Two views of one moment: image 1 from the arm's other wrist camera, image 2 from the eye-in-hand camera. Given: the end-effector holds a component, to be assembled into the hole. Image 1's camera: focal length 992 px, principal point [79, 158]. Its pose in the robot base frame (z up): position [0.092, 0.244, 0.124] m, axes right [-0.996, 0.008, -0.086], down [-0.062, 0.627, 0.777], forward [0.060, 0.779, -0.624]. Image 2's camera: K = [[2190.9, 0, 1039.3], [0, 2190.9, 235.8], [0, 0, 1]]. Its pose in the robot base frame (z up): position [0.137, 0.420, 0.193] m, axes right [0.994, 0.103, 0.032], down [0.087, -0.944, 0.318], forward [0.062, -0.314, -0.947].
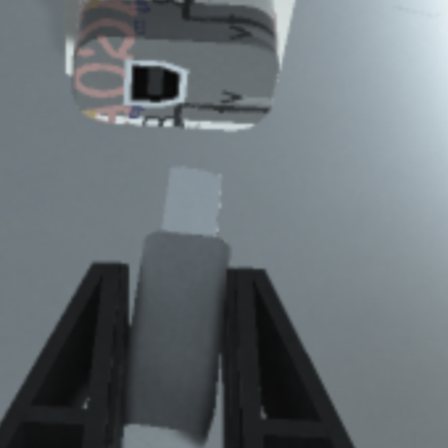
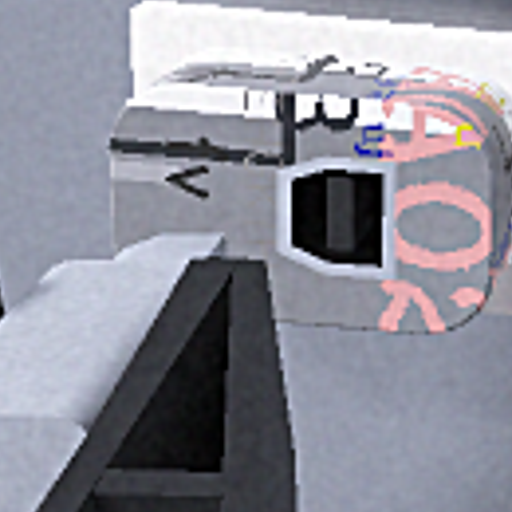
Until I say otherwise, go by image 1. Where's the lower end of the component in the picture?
[196, 184]
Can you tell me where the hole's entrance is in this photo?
[155, 84]
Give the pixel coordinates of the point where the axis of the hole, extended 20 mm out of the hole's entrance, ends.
[150, 185]
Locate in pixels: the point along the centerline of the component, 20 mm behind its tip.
[180, 305]
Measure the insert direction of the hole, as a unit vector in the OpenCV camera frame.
[0.09, -0.78, 0.62]
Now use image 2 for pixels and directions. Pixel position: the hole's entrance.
[337, 216]
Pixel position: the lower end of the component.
[178, 283]
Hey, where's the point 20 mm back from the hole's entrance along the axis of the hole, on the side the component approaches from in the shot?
[264, 299]
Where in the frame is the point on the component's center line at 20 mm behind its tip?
[102, 376]
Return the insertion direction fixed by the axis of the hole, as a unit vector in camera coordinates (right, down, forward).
[-0.03, -0.32, 0.95]
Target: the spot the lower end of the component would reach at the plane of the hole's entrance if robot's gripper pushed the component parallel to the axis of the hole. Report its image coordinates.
[256, 206]
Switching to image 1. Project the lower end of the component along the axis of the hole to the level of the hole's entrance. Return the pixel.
[197, 88]
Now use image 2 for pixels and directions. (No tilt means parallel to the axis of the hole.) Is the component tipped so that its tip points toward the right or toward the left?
Its tip points toward the left.
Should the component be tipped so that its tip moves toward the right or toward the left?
Its tip should move toward the right.
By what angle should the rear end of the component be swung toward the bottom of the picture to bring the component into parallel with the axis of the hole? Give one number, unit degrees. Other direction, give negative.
1.5
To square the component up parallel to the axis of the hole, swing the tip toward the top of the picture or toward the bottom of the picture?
up
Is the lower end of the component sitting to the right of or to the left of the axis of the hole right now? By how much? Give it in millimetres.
6.6 mm left
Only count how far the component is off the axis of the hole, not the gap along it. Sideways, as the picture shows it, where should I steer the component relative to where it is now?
Further right
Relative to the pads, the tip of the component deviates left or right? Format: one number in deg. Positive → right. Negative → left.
-5.1
